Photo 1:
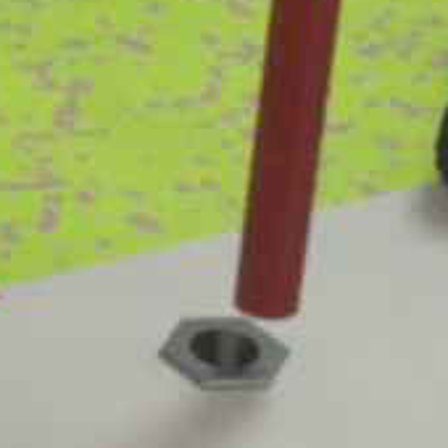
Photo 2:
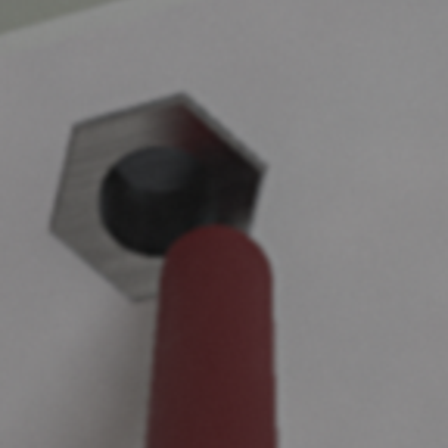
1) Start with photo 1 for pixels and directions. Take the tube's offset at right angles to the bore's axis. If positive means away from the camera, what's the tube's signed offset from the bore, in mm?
-2.8 mm
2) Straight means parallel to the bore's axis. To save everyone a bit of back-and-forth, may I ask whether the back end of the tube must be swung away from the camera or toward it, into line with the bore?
Toward
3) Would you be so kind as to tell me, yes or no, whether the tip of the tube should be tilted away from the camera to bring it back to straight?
Yes
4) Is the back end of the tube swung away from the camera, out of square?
Yes
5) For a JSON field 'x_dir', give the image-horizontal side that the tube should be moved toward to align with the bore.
left
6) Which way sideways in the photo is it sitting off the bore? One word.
right
